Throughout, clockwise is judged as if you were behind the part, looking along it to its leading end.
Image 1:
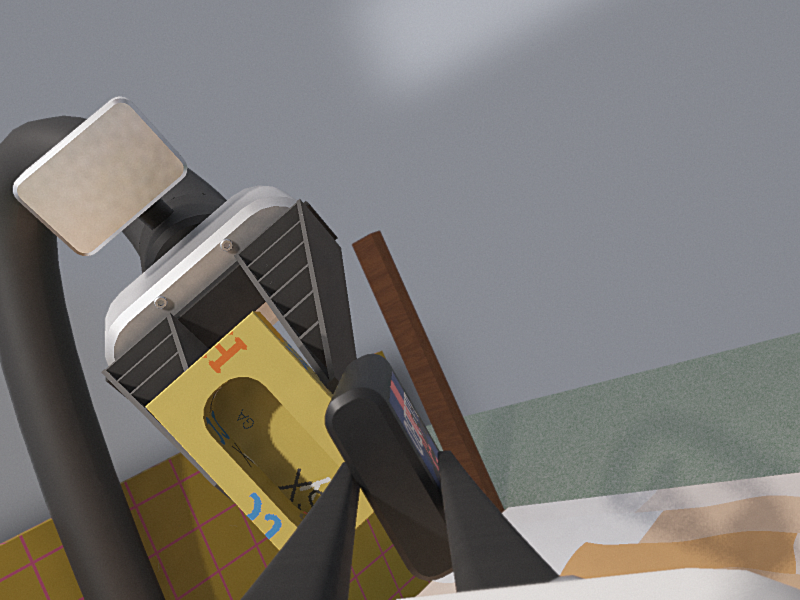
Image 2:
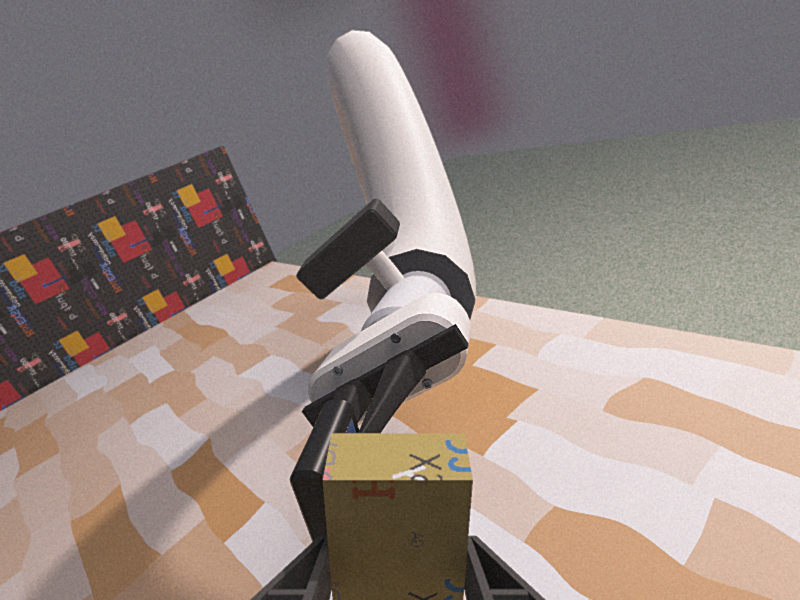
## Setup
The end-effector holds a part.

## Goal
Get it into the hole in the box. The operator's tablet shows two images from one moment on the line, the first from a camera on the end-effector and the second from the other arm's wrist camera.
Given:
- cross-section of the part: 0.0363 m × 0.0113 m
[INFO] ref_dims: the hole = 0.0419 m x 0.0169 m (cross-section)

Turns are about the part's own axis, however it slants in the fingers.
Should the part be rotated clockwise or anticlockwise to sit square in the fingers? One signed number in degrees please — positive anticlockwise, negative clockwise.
-23

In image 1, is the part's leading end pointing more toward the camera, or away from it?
Away
